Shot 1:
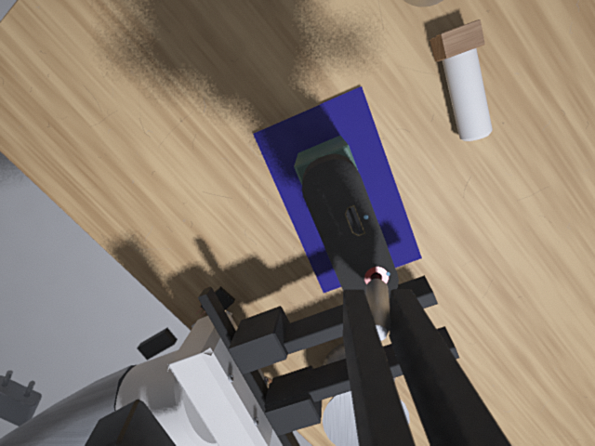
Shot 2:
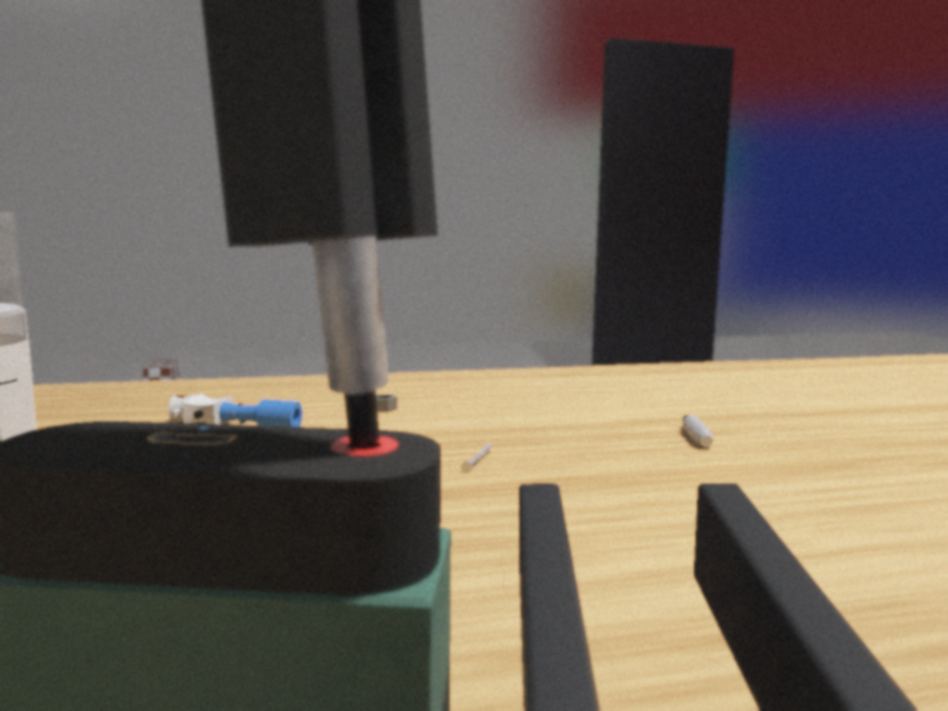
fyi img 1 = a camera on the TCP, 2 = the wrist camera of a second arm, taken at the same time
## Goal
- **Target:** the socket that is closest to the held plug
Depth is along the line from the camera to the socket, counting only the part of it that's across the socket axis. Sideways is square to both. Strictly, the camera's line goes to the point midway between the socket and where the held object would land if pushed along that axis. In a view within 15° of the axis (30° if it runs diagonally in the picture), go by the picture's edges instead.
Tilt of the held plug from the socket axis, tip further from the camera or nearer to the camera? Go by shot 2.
further

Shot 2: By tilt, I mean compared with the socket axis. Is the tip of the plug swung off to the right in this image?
Yes.

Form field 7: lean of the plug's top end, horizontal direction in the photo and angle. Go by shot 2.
Left, 4.6°
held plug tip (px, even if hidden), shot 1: (376, 278)
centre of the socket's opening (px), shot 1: (376, 277)
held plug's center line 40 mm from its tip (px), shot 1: (378, 322)
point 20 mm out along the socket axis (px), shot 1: (383, 297)
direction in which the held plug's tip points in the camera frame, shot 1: [0.18, -0.30, 0.94]
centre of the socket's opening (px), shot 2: (364, 445)
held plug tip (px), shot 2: (364, 443)
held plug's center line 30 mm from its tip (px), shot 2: (347, 273)
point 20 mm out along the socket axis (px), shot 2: (362, 331)
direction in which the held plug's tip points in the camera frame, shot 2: [0.05, 0.96, 0.29]
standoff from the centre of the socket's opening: 0.0004 m
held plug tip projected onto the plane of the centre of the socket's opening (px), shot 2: (364, 445)
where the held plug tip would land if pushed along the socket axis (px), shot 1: (376, 278)
